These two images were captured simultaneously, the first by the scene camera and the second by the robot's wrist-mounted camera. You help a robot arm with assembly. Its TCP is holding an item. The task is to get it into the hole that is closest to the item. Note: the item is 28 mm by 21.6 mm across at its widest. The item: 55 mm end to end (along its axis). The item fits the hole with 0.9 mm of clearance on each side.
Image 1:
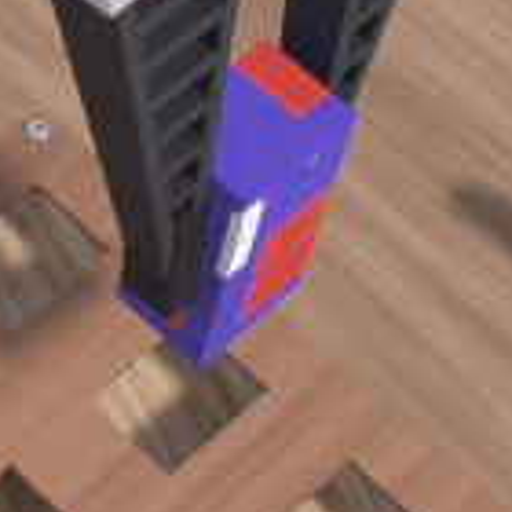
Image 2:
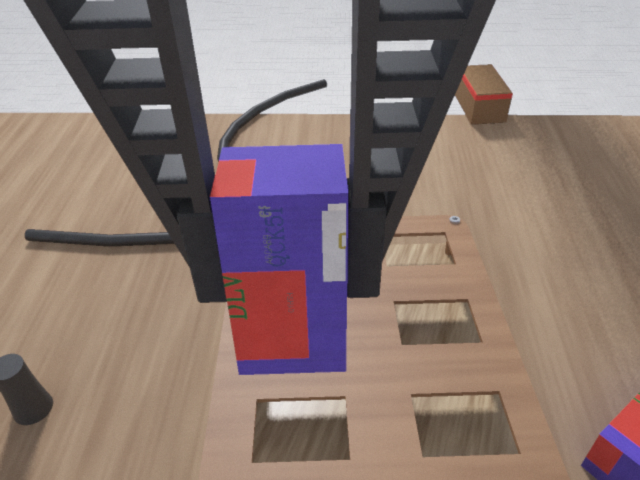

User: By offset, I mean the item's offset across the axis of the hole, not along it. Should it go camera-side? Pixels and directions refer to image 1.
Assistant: Yes.

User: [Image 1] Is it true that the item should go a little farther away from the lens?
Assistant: No

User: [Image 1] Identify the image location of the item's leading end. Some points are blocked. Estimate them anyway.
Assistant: (207, 289)

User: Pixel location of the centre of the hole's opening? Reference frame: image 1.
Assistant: (178, 394)

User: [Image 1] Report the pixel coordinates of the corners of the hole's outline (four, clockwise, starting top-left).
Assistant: (86, 399), (186, 316), (269, 389), (169, 476)

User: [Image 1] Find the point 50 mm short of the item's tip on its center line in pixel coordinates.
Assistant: (251, 135)

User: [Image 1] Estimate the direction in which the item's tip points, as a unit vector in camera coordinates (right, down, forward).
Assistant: [-0.06, 0.51, 0.86]

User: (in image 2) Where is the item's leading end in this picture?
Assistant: (293, 342)

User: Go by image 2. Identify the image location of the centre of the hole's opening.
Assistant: (301, 427)

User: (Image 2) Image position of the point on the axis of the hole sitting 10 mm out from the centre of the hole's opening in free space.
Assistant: (299, 408)

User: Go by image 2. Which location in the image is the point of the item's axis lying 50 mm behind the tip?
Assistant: (282, 187)

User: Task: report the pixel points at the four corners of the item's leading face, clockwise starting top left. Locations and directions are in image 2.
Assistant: (245, 316), (341, 313), (346, 371), (238, 375)

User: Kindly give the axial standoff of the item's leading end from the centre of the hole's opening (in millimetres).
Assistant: 39.5 mm

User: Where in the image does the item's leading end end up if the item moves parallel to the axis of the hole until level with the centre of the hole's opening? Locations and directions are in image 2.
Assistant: (299, 428)

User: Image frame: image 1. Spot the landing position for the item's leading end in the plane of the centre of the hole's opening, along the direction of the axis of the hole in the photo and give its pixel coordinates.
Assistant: (179, 391)
